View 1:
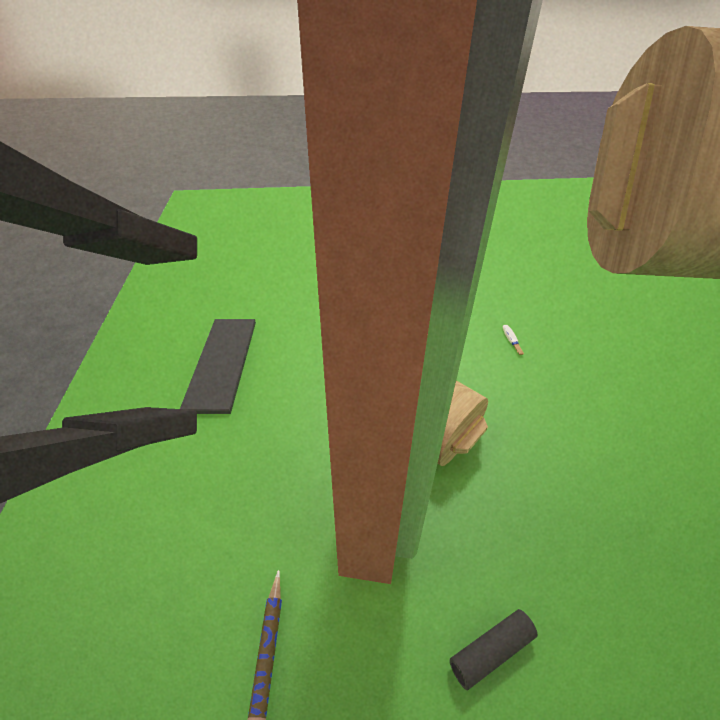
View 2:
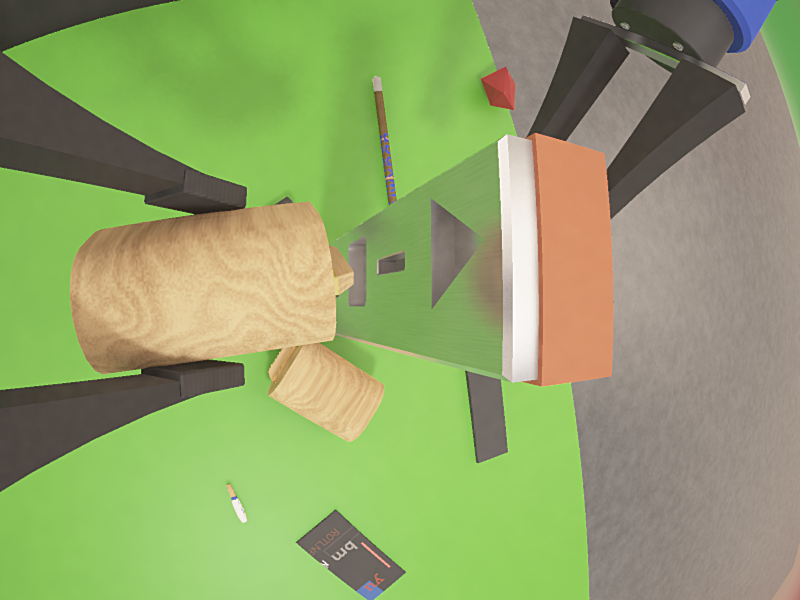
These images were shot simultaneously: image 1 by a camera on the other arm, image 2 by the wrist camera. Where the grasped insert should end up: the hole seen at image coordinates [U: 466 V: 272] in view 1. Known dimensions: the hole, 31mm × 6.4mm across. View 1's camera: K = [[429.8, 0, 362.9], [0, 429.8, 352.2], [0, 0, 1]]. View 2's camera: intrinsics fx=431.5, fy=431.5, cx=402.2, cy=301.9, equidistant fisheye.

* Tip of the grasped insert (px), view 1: x=602, y=160
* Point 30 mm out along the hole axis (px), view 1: x=578, y=282
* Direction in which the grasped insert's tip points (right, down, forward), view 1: [-1.00, -0.04, -0.03]
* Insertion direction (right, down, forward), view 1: [-0.99, -0.11, 0.10]
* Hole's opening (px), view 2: x=389, y=264
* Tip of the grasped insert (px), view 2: x=344, y=264
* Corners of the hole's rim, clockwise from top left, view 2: x=377, y=259, x=404, y=251, x=404, y=269, x=377, y=274
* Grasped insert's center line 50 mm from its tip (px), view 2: x=181, y=286
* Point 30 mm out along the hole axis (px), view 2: x=313, y=261
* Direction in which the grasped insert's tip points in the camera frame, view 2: [0.94, -0.14, 0.33]
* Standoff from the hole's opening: 2.6 cm
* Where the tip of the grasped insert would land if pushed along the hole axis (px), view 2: x=421, y=267
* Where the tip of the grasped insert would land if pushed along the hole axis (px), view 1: x=487, y=153
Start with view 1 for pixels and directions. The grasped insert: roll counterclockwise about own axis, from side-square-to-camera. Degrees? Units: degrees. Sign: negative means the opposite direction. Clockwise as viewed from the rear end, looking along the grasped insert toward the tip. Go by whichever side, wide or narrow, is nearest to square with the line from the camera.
-9
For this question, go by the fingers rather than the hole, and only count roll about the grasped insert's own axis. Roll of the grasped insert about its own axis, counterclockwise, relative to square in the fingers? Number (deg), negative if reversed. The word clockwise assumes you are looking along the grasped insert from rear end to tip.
-26
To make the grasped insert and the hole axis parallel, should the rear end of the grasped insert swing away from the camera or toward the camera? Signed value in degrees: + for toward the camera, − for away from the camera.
8
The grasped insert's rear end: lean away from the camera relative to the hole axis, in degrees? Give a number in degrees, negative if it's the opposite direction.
8
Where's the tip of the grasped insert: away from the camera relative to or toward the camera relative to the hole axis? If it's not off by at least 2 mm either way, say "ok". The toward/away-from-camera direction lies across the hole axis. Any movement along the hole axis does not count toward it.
Toward
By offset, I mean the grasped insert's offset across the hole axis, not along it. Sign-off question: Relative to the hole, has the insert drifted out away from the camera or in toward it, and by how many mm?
In toward the camera, 9 mm
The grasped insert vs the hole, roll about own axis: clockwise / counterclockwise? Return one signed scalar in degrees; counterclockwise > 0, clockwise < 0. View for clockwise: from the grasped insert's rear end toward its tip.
-26
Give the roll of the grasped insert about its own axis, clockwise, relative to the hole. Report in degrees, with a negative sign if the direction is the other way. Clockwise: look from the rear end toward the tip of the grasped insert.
26
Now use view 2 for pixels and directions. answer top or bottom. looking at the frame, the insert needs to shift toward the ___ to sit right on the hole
top
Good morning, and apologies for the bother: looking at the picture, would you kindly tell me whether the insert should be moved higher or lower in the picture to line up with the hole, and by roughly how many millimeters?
Higher, by 1 mm
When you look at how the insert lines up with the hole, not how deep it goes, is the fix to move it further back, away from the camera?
Yes
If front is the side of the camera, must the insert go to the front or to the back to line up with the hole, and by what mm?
To the back, 30 mm.
